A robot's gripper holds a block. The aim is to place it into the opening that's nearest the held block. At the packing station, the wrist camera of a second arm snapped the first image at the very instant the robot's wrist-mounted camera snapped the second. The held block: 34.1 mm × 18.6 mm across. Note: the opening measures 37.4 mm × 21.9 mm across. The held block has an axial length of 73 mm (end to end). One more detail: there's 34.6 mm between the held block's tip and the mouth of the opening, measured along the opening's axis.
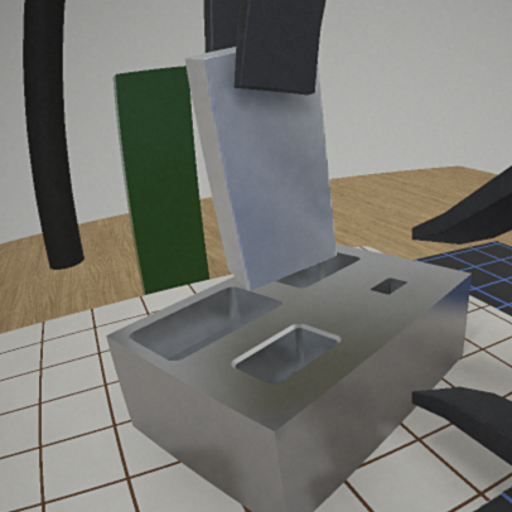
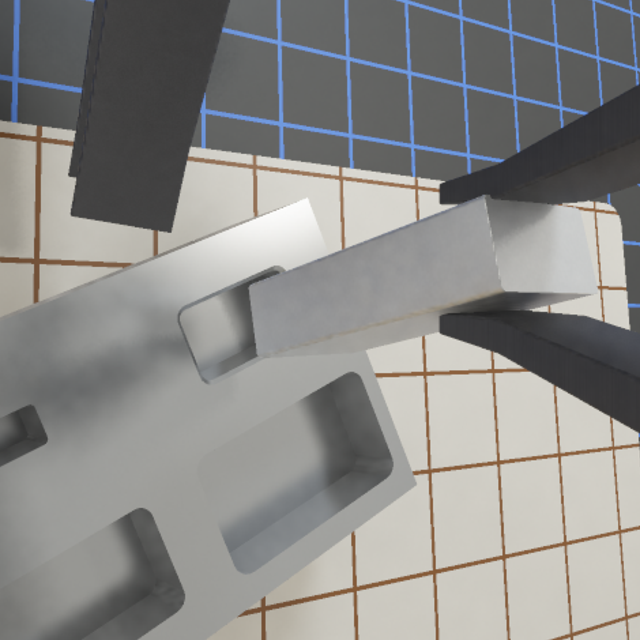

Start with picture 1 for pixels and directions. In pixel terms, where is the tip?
(282, 261)
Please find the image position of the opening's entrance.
(287, 350)
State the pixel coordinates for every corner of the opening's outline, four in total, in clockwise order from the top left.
(231, 363), (297, 323), (340, 338), (275, 383)
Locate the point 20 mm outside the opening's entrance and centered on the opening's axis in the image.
(283, 302)
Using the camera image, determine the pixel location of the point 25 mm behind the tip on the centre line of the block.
(271, 195)
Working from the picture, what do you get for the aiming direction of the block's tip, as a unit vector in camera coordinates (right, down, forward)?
[0.08, 0.79, 0.61]
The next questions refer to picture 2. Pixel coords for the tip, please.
(304, 320)
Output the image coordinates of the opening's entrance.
(245, 323)
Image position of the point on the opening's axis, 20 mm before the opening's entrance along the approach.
(279, 318)
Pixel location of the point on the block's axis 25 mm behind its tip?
(371, 299)
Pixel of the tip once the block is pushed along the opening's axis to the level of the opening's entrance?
(242, 327)
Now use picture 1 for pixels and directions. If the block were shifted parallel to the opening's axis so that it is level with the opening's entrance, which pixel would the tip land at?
(289, 348)
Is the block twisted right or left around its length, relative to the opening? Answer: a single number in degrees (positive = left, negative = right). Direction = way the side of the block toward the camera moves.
+21
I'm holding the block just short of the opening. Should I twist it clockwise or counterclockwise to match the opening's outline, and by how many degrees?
Counterclockwise, 21 degrees.
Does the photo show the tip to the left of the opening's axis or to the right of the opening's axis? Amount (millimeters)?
right, 0.6 mm
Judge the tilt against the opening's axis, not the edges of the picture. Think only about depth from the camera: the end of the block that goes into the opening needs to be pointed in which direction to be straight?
Toward the camera
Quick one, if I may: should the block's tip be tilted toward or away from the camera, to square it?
Toward
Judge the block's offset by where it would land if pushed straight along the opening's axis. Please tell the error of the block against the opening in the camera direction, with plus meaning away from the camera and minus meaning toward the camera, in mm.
+1.7 mm
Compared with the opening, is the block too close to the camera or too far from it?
Too far
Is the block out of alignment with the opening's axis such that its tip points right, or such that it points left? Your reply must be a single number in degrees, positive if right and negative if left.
+5
